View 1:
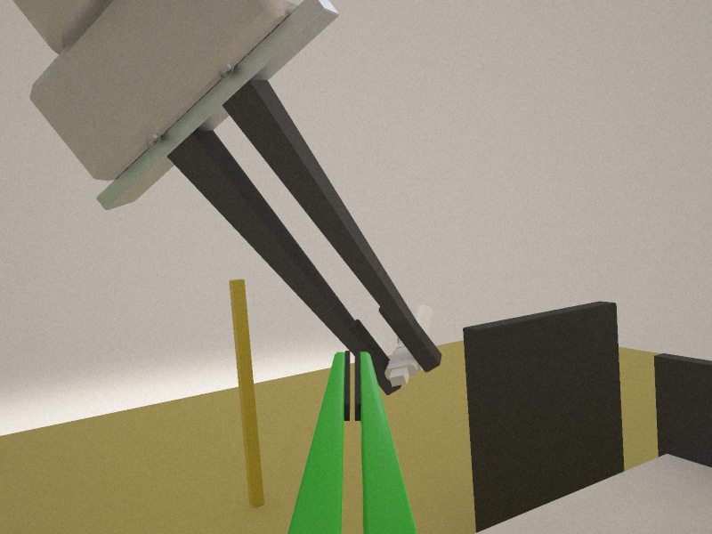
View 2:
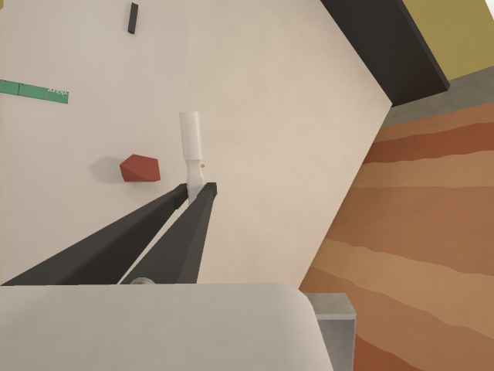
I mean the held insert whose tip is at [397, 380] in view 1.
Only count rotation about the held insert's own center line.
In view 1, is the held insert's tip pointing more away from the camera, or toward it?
Toward

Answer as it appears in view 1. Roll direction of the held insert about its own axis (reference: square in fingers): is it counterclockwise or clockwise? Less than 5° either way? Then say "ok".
Clockwise
